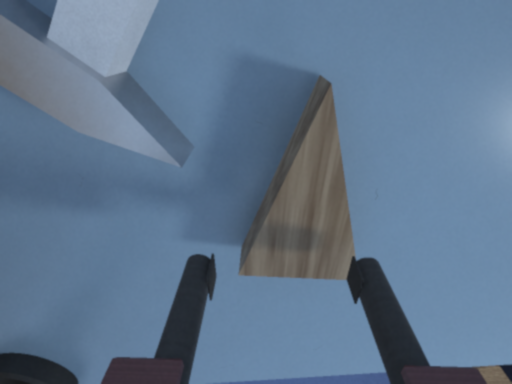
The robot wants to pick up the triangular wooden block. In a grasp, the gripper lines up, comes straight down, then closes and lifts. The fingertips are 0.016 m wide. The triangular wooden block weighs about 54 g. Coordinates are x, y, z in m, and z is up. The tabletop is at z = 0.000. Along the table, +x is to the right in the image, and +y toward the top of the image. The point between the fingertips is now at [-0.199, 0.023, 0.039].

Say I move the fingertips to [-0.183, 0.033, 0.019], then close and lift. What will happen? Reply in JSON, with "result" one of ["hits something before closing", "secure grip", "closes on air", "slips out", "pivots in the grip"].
{"result": "secure grip"}

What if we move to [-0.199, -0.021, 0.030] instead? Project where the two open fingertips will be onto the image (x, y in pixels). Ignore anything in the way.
[223, 306] and [331, 308]
